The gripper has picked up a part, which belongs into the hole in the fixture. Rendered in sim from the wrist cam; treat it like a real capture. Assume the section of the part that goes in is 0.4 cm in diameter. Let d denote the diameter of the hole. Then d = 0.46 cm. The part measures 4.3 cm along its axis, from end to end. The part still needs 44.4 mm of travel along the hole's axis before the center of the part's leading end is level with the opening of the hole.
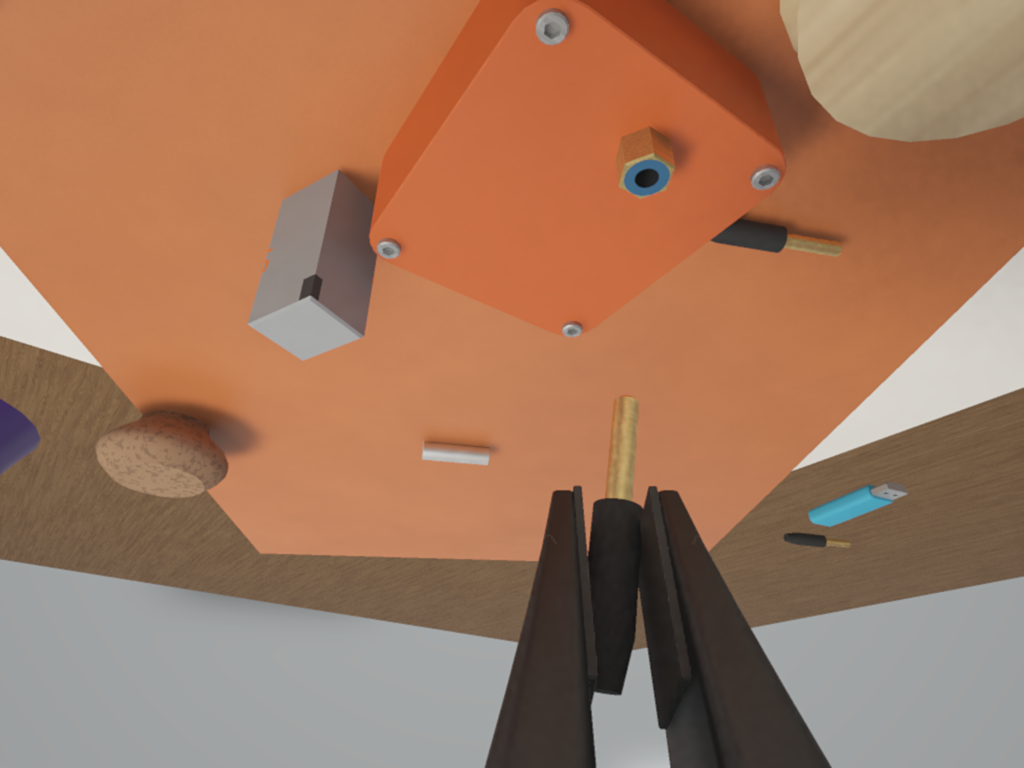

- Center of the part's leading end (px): (626, 399)
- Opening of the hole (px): (646, 178)
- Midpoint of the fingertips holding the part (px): (609, 519)
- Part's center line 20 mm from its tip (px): (616, 520)
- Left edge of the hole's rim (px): (634, 180)
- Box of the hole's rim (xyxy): [634, 168, 659, 187]
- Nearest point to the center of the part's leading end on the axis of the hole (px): (677, 378)
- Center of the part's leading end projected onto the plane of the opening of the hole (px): (606, 203)
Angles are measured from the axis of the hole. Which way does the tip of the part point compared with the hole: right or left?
Right
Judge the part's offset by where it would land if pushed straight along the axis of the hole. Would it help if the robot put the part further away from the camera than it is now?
No
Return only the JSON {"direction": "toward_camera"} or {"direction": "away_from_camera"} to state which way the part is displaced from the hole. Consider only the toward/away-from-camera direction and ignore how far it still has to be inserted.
{"direction": "away_from_camera"}
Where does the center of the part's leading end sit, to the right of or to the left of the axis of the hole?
Left
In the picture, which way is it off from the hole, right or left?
left
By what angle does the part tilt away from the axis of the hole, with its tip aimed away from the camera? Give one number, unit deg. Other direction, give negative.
0
